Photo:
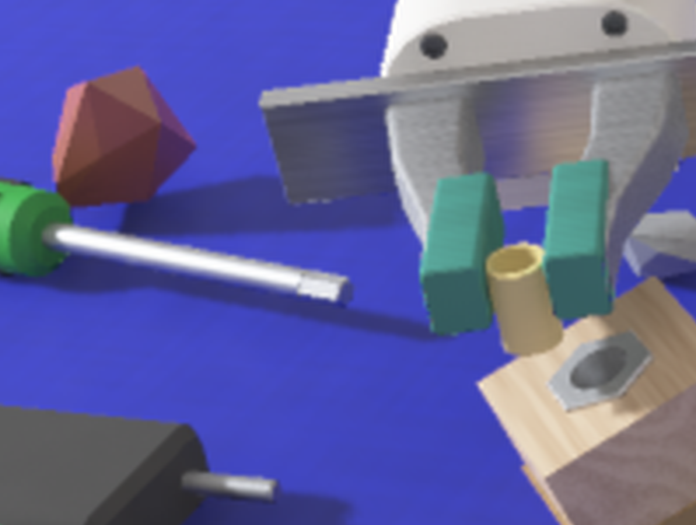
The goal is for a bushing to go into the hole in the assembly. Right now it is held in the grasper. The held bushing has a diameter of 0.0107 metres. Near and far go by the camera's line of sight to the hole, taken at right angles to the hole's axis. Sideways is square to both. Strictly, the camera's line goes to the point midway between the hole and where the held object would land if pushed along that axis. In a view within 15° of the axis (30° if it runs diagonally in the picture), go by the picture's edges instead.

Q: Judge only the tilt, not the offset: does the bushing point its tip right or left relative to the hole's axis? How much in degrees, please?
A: Left, 14°

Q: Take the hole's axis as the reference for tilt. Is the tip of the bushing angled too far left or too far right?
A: Too far left
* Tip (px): x=533, y=338
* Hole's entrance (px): x=598, y=368
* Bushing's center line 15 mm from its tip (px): x=516, y=266
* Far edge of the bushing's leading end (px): x=525, y=324
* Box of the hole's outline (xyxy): [569, 346, 627, 389]
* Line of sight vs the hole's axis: 57°
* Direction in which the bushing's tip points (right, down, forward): [0.09, 0.82, 0.56]
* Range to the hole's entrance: 44.8 cm
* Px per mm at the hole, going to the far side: 3.1
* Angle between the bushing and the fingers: 90°
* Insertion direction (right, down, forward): [0.33, 0.74, 0.59]

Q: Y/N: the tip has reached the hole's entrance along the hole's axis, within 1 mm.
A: No
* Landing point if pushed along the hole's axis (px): x=558, y=382
